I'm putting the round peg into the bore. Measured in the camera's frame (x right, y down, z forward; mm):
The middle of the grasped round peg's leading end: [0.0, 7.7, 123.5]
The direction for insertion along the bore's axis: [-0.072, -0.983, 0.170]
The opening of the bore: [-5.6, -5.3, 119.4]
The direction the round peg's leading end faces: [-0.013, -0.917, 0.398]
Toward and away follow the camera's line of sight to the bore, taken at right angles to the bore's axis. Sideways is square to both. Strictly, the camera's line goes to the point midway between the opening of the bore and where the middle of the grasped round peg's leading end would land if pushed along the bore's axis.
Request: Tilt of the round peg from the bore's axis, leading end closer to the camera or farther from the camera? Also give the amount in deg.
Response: Farther, 14 degrees
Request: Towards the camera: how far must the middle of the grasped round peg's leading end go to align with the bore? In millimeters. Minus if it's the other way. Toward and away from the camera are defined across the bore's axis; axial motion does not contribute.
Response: 6.2
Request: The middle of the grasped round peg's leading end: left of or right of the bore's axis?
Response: Right
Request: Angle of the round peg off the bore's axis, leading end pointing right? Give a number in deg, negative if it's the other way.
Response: 3
